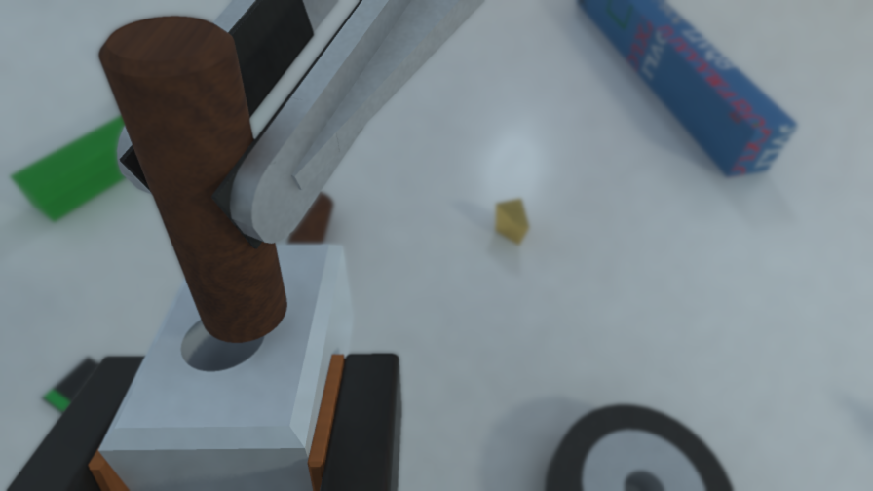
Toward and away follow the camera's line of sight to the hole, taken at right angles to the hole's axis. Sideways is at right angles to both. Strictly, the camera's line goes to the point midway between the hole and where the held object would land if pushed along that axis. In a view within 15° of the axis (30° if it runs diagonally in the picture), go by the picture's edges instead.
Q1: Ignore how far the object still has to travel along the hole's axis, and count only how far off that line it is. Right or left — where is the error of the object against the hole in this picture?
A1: Right
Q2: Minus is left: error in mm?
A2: 4 mm
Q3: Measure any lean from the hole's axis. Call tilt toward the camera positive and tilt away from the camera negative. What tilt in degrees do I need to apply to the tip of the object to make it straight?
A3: +5°
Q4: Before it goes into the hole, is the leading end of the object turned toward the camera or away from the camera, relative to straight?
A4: away
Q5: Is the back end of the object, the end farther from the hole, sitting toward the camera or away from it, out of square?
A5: Toward the camera
